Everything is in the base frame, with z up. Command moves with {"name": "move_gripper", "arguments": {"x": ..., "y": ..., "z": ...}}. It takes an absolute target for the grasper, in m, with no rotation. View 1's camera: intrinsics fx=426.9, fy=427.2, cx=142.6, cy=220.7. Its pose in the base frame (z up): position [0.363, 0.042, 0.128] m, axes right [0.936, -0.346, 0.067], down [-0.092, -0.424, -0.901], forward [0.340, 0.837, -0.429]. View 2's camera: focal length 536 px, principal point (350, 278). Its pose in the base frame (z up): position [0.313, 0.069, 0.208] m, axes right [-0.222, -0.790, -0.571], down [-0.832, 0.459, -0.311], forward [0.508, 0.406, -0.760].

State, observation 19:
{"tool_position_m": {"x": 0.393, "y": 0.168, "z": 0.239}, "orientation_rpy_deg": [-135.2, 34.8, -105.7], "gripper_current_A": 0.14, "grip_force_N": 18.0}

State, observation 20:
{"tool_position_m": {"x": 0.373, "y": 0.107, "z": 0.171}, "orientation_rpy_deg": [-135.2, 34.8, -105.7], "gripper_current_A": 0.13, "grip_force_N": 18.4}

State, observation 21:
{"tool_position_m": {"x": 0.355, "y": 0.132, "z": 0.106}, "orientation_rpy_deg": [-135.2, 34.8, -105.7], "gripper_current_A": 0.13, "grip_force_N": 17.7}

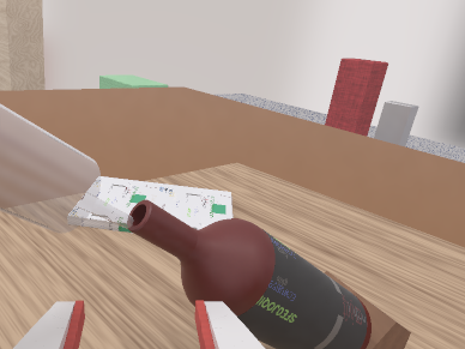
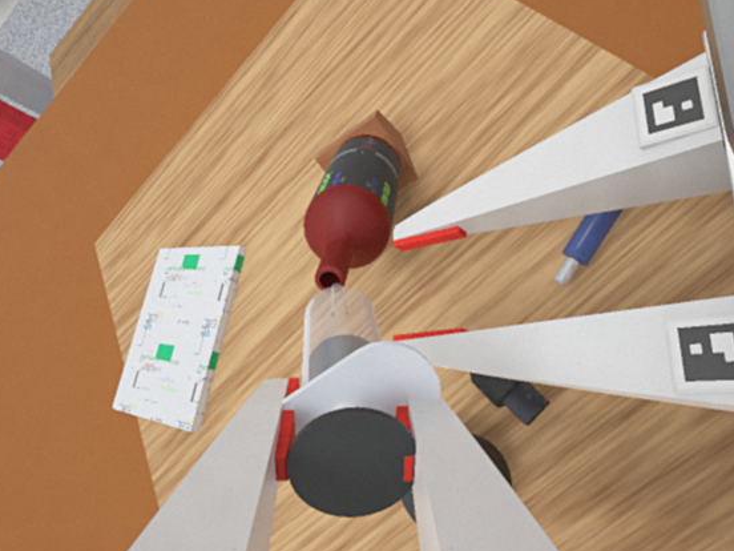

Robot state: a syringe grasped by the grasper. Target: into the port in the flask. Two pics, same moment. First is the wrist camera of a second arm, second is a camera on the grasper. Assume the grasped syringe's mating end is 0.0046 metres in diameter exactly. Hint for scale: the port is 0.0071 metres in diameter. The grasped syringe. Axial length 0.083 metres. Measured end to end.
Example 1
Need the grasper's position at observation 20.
{"x": 0.373, "y": 0.107, "z": 0.171}
